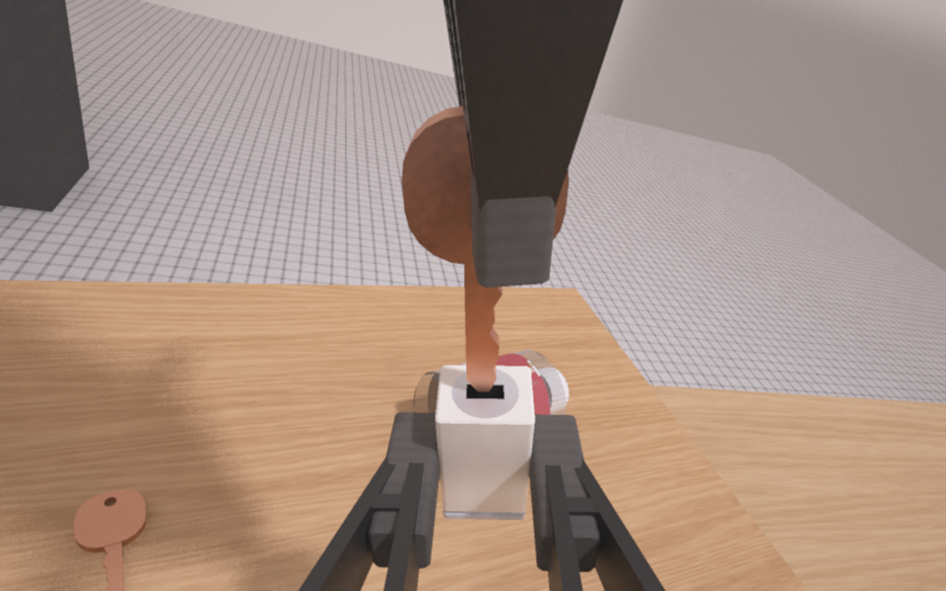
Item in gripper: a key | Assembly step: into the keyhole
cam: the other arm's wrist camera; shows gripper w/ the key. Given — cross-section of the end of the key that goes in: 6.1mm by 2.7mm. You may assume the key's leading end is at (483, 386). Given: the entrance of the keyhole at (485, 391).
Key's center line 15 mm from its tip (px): (484, 322)
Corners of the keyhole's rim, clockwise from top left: (466, 384), (504, 384), (504, 399), (465, 398)
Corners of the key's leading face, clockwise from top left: (478, 380), (488, 380), (488, 391), (478, 391)
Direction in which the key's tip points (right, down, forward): [0.01, 0.80, 0.60]
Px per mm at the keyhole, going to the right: 5.6
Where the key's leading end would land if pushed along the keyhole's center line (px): (483, 386)
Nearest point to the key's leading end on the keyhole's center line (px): (485, 391)
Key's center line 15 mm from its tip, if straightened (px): (484, 323)

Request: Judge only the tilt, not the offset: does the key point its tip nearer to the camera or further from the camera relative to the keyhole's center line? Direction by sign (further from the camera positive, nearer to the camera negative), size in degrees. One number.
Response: -1

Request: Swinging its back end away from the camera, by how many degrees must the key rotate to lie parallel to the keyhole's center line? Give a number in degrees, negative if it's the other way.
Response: -1

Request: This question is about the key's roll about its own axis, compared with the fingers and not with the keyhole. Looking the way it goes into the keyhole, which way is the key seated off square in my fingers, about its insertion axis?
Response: Clockwise

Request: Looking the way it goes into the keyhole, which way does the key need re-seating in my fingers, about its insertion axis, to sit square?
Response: Counterclockwise

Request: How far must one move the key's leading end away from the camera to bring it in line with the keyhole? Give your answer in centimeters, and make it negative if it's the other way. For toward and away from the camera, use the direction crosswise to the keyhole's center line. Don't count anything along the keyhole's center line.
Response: -0.12

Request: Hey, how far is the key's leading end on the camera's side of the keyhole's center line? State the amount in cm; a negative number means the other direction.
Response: -0.12
